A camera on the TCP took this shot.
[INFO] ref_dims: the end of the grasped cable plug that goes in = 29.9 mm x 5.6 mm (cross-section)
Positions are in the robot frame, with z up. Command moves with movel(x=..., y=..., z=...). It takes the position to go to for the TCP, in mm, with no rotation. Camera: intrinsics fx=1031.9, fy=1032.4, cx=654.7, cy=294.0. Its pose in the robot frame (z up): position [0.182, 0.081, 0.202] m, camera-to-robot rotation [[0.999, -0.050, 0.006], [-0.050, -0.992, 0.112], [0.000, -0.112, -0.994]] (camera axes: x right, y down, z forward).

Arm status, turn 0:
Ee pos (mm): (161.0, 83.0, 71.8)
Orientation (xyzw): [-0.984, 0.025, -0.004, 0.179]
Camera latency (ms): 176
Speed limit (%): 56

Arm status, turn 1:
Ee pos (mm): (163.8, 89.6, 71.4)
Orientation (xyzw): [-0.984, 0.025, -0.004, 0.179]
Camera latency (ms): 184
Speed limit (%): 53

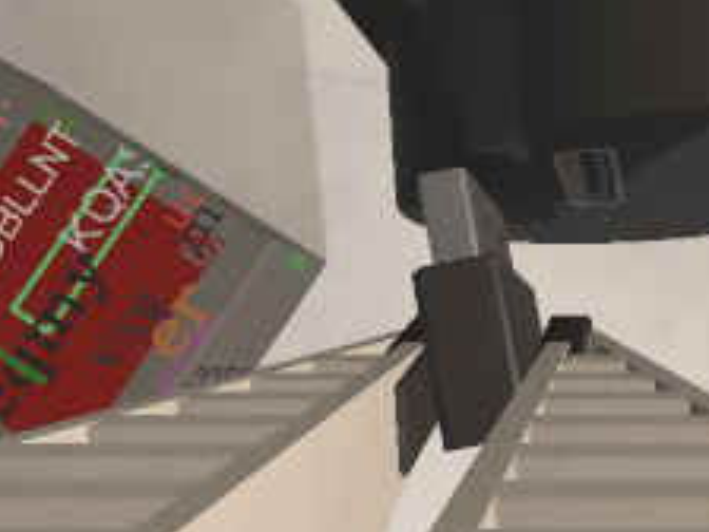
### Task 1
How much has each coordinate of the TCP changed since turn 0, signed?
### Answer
(2.8, 6.6, -0.4)
